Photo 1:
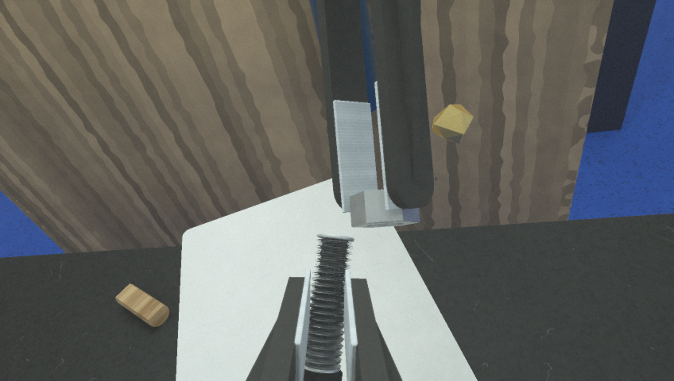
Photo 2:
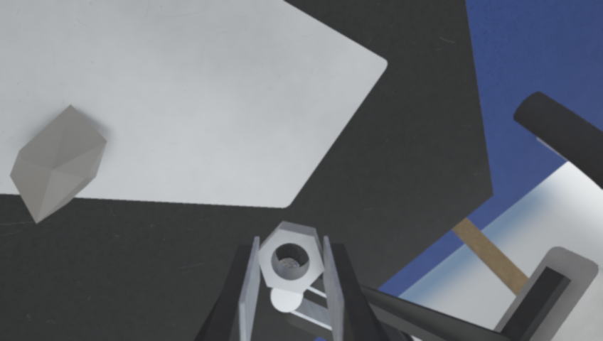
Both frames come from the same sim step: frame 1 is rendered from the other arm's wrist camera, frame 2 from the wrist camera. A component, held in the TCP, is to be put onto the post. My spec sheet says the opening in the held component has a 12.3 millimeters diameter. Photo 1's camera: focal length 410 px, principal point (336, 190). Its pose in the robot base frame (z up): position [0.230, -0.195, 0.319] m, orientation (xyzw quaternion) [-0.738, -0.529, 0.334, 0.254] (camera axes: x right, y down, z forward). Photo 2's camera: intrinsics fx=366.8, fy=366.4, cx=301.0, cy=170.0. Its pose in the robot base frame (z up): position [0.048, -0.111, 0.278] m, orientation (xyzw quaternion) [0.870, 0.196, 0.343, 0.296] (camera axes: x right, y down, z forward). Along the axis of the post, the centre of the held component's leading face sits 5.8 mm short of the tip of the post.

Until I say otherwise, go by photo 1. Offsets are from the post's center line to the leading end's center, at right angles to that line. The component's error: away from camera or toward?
Away from the camera.
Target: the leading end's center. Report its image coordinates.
(385, 224)
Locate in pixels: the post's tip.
(335, 235)
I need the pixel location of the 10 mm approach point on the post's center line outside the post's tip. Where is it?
(339, 203)
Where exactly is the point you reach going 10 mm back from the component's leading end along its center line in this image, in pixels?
(382, 194)
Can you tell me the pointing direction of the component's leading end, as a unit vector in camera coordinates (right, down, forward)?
[0.06, 0.98, -0.16]
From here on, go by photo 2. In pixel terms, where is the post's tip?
(286, 296)
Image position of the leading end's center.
(293, 251)
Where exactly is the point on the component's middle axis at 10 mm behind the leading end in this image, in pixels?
(290, 261)
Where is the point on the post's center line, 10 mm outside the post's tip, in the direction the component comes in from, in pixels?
(286, 305)
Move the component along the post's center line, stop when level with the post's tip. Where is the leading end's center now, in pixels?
(293, 248)
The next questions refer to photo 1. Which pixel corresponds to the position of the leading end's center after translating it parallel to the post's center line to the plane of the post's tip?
(383, 242)
